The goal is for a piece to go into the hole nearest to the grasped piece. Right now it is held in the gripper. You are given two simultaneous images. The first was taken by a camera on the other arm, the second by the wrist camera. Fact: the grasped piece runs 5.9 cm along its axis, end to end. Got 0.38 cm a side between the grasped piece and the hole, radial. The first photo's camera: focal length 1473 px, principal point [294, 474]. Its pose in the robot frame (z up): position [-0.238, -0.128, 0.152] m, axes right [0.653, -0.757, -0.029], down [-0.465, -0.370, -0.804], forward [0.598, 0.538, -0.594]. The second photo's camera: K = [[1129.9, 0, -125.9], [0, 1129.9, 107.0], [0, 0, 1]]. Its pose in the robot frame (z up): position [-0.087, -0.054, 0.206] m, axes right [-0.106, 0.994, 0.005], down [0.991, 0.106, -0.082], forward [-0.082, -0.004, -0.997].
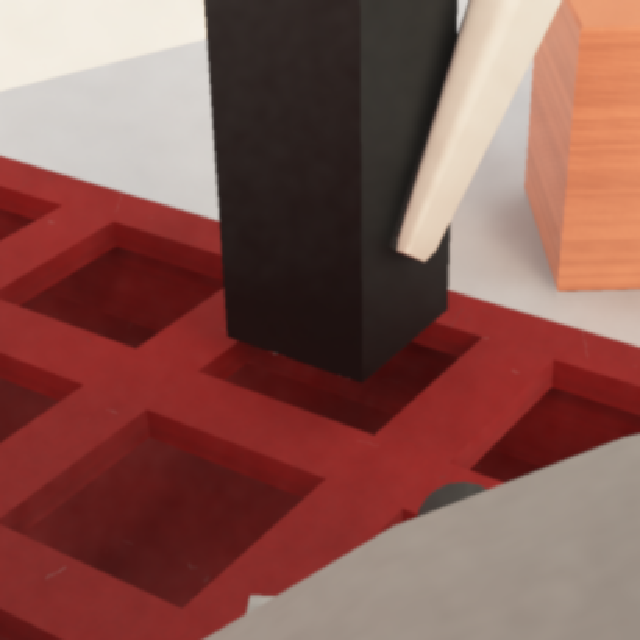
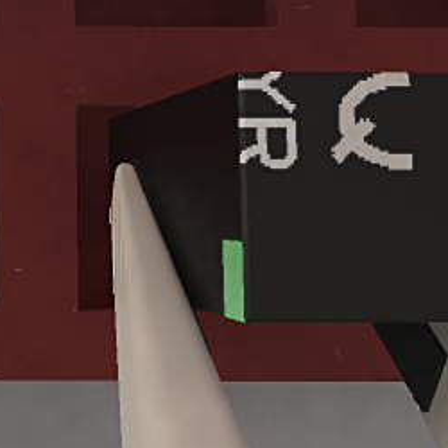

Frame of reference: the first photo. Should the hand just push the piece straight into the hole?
Yes. It's lined up and straight, so slide it straight in.
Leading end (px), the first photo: [338, 325]
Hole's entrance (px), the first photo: [342, 354]
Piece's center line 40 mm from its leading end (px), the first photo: [334, 65]
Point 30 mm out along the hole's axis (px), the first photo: [340, 170]
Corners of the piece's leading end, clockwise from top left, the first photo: [231, 338], [317, 274], [443, 312], [361, 383]
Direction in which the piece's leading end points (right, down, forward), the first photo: [0.03, 0.80, 0.60]
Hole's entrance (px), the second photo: [179, 207]
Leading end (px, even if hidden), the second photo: [189, 199]
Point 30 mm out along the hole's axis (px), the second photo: [245, 208]
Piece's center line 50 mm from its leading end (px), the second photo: [327, 197]
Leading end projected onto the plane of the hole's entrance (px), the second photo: [179, 200]
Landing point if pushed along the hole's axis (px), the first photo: [338, 357]
